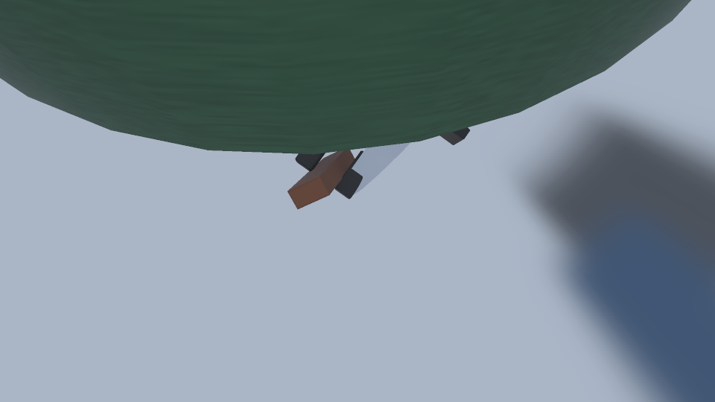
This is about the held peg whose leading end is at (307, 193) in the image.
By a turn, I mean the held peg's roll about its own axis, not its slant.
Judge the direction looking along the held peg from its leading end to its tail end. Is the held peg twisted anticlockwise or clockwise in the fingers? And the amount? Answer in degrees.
Clockwise, 29°
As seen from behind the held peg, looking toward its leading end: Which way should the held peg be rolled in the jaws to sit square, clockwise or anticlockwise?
Clockwise
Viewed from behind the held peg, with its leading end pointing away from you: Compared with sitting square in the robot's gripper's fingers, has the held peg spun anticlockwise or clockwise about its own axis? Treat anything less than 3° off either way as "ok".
Anticlockwise
